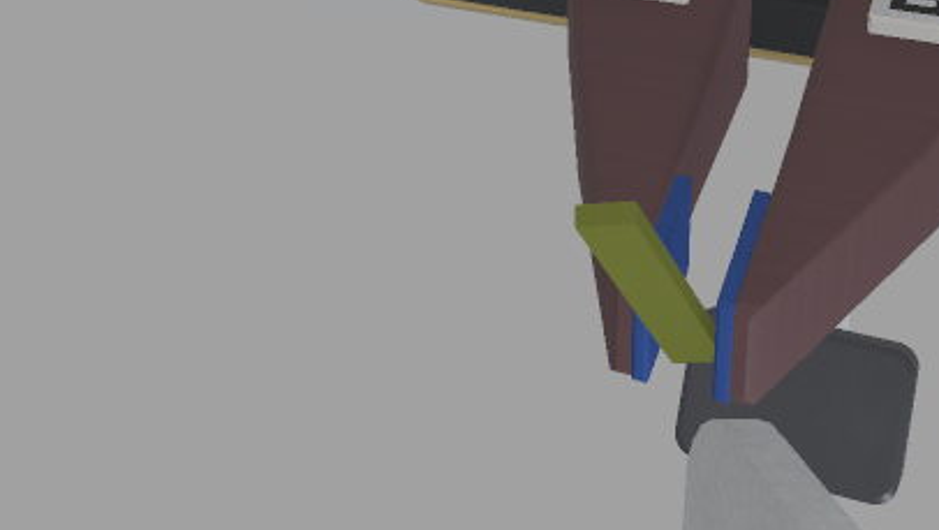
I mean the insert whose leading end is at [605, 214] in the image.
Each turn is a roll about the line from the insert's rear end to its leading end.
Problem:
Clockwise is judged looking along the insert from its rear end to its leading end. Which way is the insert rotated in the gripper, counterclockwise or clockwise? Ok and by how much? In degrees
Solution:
13° clockwise
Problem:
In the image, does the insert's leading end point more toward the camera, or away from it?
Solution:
toward
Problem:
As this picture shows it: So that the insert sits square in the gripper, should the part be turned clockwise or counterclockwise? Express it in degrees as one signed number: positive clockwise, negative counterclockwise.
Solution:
13
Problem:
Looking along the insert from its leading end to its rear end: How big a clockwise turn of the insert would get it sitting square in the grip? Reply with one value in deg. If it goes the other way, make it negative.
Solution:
13
